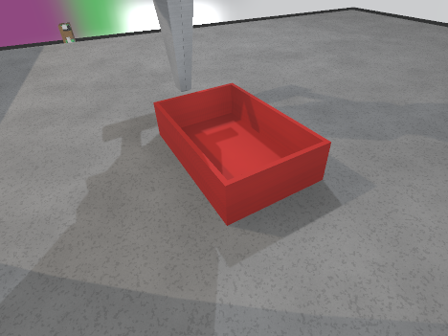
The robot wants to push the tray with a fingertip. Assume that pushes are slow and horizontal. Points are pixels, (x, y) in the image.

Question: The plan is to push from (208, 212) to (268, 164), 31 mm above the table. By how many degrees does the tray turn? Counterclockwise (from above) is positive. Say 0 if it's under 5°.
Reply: 24
